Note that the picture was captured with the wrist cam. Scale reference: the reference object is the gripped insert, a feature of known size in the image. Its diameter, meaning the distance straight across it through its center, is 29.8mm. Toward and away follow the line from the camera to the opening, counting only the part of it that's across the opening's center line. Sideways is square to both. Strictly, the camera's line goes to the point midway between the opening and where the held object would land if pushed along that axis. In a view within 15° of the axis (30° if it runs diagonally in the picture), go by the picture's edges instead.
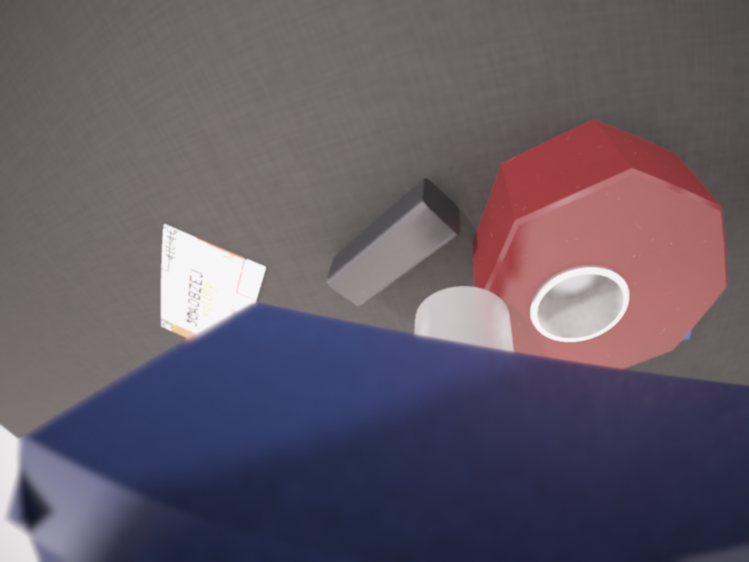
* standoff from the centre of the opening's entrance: 6 mm
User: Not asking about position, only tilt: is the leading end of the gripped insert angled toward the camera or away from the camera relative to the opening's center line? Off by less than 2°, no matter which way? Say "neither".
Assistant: neither
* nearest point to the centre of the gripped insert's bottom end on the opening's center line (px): (584, 321)
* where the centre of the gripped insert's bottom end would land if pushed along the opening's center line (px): (462, 307)
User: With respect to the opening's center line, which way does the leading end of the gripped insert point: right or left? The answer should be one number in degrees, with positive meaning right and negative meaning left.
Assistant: -1
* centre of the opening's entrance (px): (581, 308)
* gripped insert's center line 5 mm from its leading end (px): (462, 332)
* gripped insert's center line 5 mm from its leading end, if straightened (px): (462, 332)
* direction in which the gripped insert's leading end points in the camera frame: [0.13, -0.68, 0.72]
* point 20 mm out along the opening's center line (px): (593, 356)
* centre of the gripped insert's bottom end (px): (462, 320)
